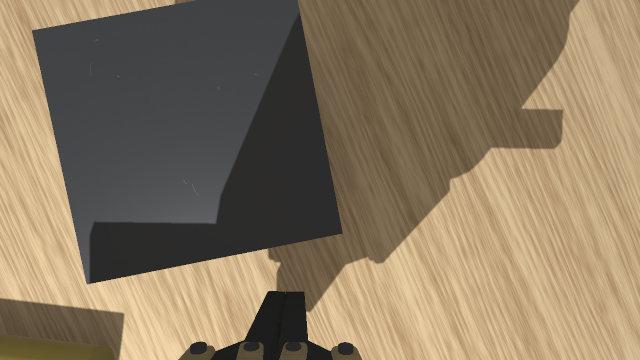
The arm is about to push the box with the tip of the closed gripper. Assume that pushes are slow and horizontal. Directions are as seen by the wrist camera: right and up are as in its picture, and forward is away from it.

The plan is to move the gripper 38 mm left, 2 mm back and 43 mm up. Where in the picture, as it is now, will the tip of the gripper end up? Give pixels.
(199, 215)

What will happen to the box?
It slides, and turns clockwise by about 15° (seen from above).

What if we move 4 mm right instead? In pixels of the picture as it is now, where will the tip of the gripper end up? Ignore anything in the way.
(294, 312)

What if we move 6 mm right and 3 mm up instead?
(298, 305)
